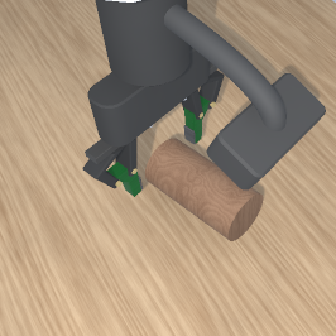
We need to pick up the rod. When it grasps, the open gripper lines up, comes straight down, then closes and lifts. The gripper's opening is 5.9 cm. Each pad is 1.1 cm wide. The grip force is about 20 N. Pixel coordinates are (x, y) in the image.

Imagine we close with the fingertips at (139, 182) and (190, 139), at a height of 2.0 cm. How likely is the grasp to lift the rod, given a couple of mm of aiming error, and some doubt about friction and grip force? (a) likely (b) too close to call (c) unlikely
a
